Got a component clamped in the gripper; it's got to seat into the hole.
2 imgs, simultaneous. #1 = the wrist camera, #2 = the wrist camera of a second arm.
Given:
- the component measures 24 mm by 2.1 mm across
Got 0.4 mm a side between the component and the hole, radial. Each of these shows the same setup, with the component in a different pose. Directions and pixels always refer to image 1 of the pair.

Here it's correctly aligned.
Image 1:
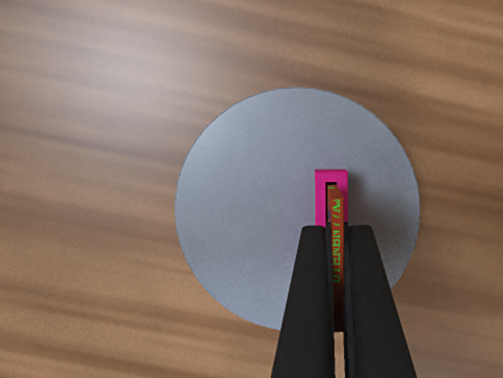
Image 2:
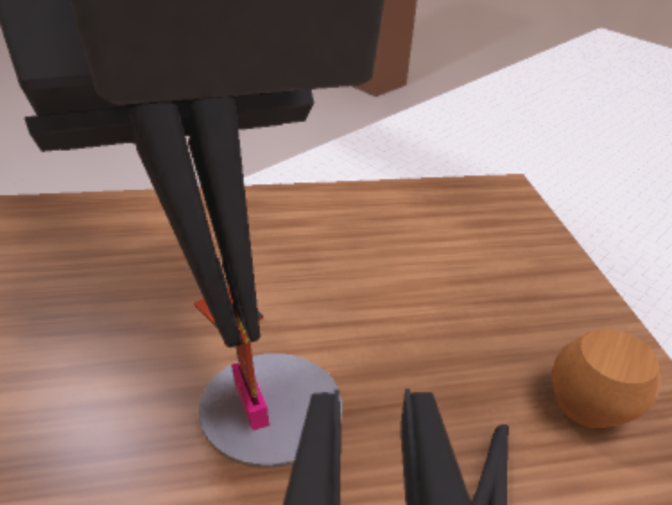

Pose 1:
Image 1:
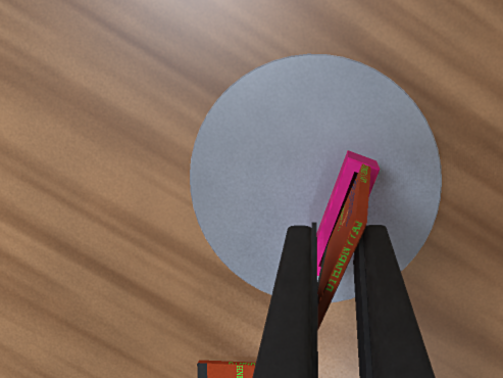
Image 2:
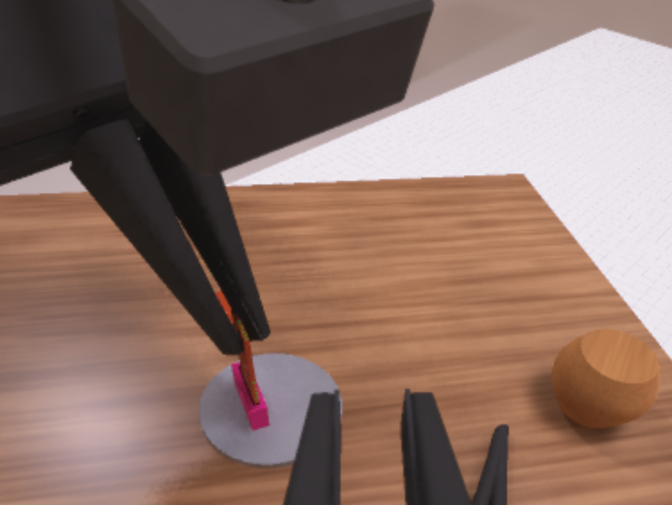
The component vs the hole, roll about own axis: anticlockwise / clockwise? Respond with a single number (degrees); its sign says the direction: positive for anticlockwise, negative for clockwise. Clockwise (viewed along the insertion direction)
-1
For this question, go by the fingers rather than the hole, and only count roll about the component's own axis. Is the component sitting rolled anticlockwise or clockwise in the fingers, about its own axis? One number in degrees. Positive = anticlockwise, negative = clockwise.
-21
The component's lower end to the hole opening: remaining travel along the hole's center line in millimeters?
2.6 mm

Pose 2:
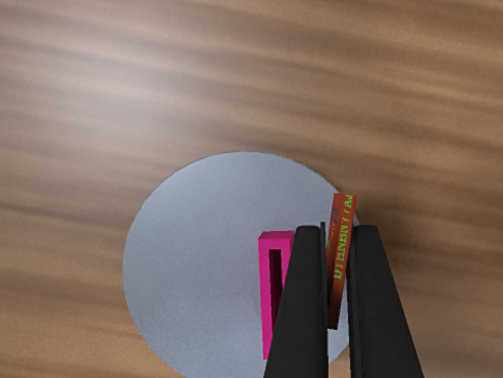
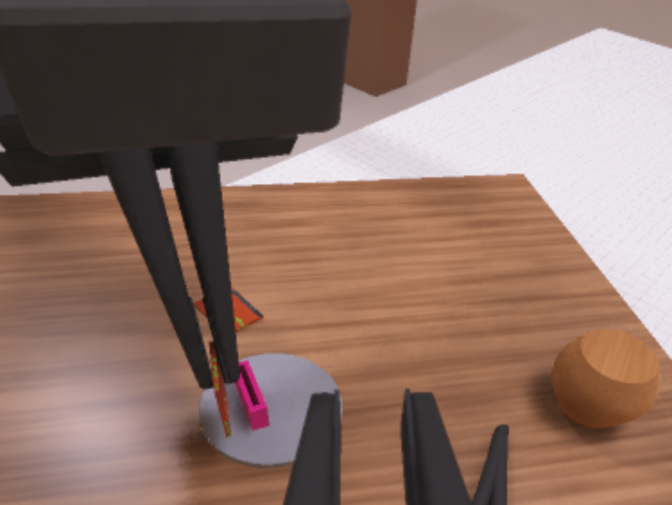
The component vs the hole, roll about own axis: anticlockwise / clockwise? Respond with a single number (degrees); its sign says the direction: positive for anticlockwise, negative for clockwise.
-10
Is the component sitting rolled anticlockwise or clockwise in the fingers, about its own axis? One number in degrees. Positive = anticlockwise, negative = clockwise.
-8
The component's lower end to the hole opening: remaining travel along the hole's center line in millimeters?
1.3 mm

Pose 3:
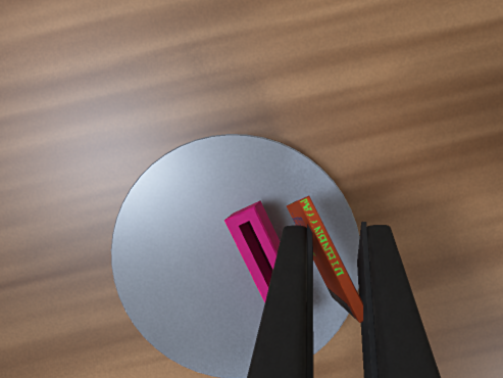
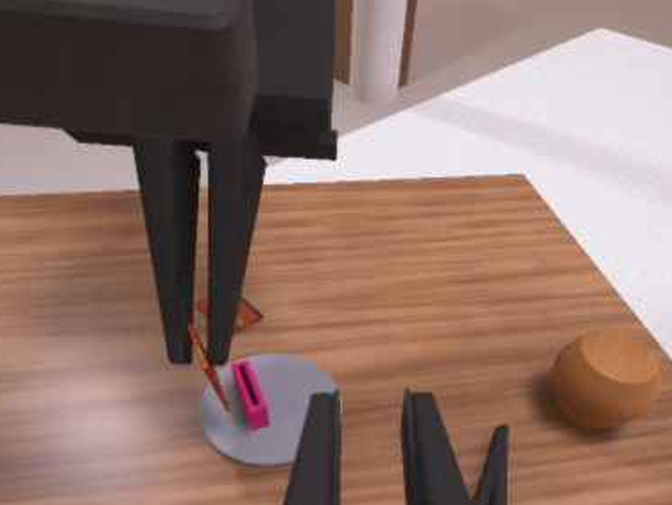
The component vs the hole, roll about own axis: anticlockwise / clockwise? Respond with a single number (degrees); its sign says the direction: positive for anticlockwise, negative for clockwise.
2
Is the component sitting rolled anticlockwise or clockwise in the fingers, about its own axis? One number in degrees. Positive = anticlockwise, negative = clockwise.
26
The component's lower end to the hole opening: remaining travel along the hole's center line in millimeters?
1.1 mm

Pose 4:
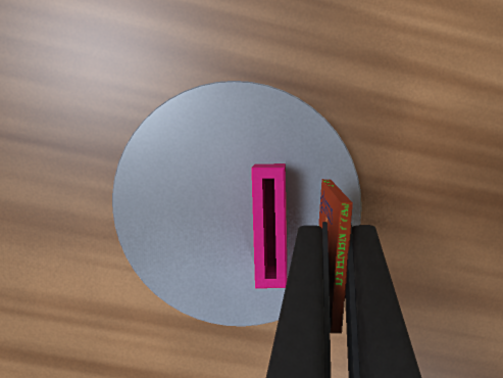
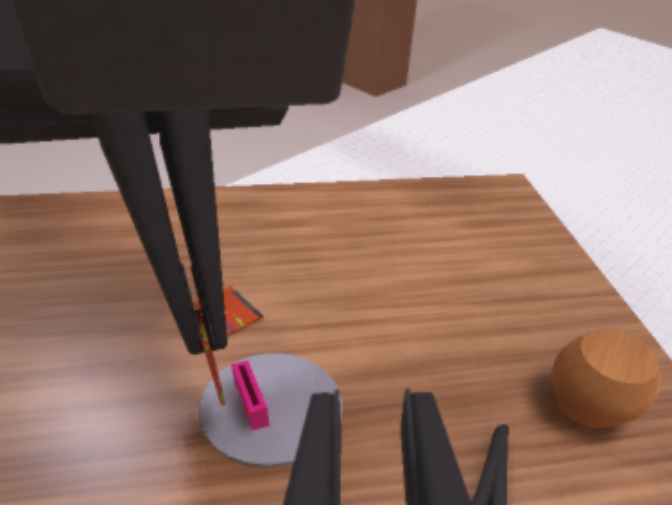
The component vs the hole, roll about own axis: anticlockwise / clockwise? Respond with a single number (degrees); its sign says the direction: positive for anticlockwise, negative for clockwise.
-4
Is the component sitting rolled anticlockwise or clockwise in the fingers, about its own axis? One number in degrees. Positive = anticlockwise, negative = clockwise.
-4
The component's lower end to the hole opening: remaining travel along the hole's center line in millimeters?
5.3 mm
